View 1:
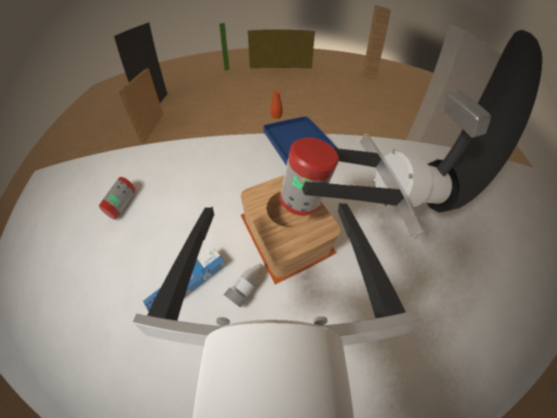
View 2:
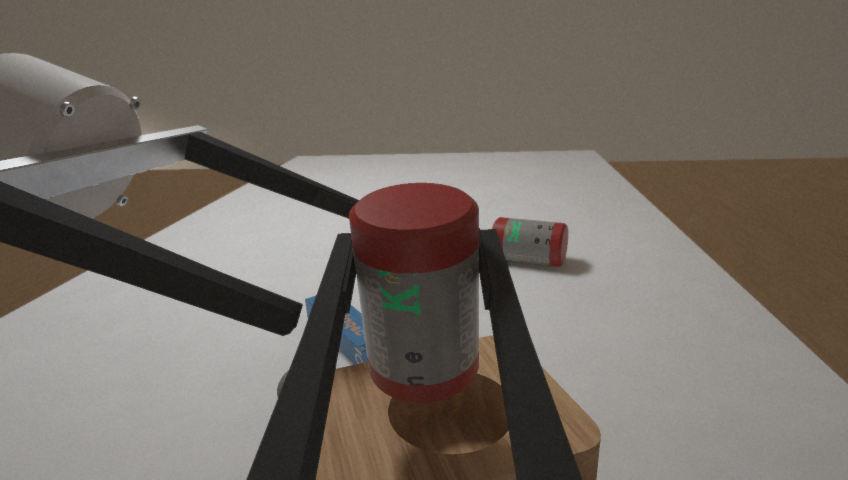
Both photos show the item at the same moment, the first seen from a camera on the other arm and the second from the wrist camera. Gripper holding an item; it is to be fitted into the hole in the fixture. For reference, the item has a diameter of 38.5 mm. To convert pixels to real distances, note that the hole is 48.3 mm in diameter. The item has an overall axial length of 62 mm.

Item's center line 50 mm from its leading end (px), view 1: (312, 162)
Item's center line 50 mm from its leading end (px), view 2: (415, 240)
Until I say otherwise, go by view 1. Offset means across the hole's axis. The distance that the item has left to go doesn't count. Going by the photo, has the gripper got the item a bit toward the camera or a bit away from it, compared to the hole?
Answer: A bit toward the camera, 6.7 mm.
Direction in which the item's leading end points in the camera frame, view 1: [-0.13, 0.57, 0.81]
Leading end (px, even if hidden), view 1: (299, 200)
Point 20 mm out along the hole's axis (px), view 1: (289, 196)
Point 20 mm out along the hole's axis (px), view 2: (449, 362)
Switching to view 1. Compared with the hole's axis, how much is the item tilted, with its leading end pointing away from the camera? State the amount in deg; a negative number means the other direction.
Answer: -1
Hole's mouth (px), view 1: (288, 207)
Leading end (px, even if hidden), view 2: (424, 366)
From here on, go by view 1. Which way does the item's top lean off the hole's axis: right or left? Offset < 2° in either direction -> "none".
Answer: Right
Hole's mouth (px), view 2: (451, 407)
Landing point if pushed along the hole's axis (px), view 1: (297, 213)
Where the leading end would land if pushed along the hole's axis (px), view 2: (427, 421)
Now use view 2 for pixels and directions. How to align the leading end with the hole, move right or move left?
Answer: Right
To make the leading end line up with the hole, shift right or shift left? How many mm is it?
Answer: Right, 9.2 mm
